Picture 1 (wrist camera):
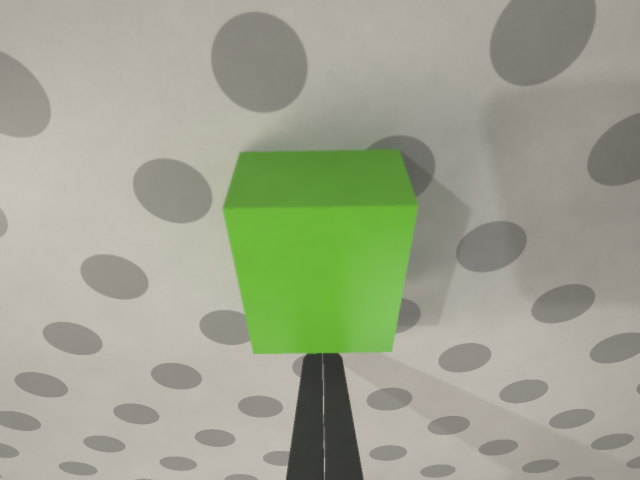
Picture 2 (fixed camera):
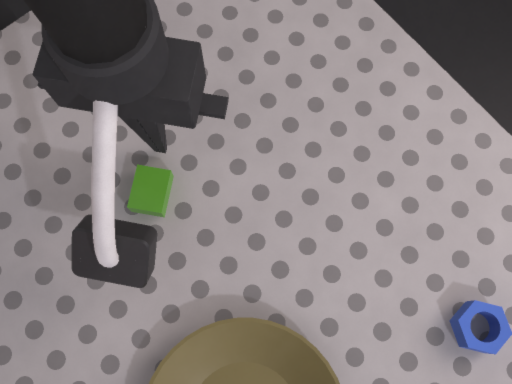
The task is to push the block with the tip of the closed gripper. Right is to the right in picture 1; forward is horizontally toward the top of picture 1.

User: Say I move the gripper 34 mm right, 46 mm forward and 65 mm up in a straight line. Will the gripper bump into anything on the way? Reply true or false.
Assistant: false
